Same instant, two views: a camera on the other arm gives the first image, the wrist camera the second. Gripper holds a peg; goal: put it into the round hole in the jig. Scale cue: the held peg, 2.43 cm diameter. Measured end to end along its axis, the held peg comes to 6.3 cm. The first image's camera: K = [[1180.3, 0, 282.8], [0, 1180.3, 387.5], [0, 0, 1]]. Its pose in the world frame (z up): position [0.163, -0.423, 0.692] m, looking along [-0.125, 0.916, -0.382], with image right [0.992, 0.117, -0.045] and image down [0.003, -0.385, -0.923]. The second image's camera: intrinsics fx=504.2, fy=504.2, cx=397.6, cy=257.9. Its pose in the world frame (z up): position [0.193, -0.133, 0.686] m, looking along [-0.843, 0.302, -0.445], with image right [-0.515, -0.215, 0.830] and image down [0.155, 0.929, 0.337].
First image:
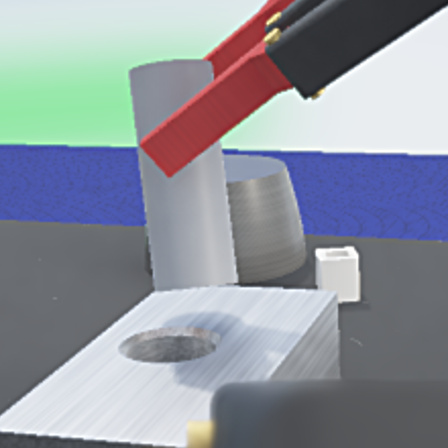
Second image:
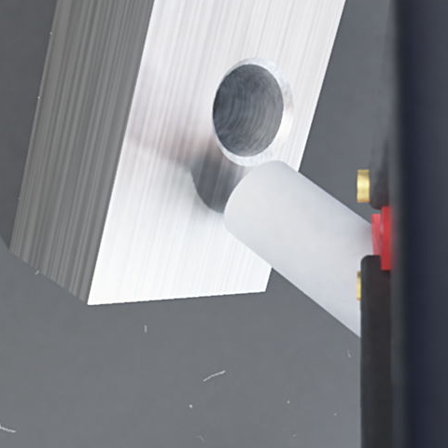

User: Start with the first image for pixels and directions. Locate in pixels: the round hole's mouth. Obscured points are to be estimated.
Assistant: [170, 344]

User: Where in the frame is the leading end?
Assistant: [196, 287]

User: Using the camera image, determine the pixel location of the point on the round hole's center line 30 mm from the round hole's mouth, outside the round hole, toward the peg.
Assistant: [161, 240]

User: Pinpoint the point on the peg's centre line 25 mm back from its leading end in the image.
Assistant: [186, 202]

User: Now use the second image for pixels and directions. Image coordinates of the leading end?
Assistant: [259, 199]

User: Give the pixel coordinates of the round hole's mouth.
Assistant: [255, 113]

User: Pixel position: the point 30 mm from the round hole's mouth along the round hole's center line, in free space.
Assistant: [341, 139]

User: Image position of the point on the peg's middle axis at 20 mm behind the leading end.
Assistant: [313, 240]

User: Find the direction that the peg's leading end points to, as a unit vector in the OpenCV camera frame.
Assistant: [-0.78, -0.57, 0.25]

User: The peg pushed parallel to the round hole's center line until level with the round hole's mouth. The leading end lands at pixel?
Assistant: [235, 189]

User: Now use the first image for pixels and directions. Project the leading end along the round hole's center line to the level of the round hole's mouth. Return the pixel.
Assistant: [198, 319]

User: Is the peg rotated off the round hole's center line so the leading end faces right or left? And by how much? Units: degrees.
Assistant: 2° right

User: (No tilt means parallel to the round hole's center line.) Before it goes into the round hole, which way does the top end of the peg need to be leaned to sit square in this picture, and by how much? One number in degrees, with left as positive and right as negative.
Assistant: -2°

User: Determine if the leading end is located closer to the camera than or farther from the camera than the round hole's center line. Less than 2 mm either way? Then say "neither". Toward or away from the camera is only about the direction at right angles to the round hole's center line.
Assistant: Farther

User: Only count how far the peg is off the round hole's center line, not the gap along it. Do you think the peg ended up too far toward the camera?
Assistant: No

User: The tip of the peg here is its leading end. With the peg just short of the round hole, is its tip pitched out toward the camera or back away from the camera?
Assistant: Out toward the camera

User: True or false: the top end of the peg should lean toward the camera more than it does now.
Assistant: True

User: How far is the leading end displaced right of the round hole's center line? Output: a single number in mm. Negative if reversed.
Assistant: 8.6

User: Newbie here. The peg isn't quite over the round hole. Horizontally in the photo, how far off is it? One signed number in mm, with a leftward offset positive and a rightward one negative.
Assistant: -8.6 mm

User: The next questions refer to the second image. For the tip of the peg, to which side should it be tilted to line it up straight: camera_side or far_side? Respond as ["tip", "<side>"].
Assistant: ["tip", "far_side"]

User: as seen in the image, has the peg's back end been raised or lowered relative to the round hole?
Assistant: it's been lowered.

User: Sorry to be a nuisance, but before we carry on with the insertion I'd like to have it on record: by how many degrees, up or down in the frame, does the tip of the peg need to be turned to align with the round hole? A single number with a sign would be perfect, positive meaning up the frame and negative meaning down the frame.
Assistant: -15°
